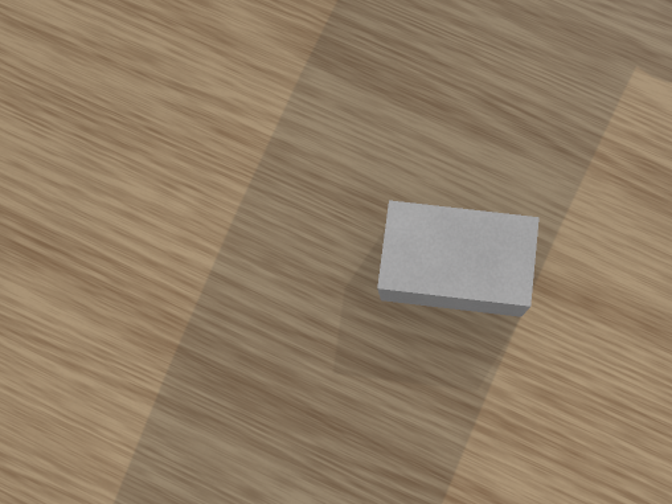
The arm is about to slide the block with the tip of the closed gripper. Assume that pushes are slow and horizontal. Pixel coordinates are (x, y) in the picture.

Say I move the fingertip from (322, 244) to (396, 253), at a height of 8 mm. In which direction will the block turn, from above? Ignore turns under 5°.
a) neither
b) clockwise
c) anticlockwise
a
